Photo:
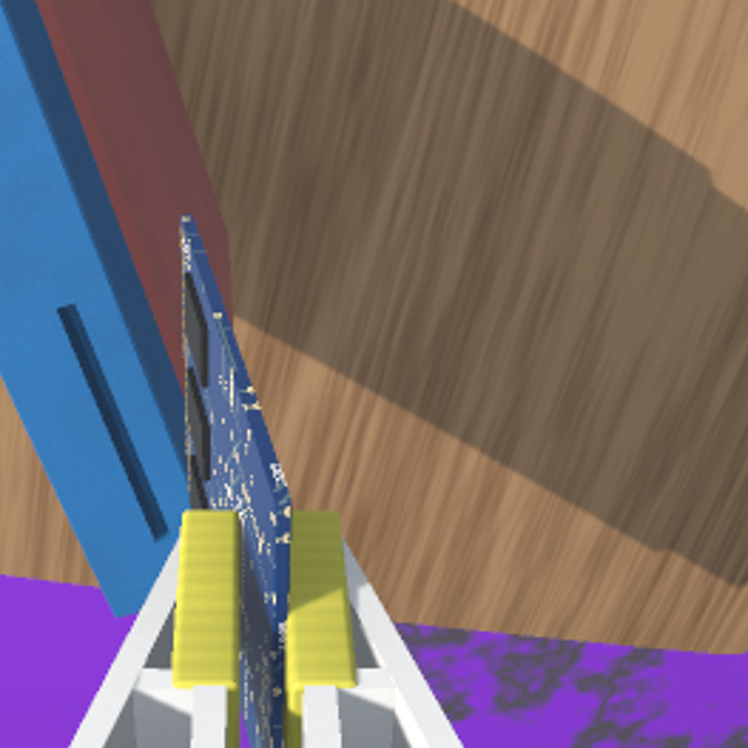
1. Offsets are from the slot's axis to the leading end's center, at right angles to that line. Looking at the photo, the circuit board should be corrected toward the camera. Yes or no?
No

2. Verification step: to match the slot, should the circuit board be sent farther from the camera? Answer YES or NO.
YES

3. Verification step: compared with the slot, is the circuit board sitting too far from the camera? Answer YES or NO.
NO

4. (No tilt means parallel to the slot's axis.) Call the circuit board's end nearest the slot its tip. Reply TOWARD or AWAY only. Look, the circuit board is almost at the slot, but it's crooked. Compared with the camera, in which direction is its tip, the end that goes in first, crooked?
AWAY

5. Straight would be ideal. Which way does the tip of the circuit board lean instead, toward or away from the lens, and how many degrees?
Away from the lens, 3°

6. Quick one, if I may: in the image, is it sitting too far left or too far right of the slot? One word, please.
right

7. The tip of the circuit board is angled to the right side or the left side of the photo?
It is angled to the left side.

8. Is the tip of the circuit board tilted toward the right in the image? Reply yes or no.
no

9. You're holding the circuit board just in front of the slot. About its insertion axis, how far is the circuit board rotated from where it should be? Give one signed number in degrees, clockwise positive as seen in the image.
+16°
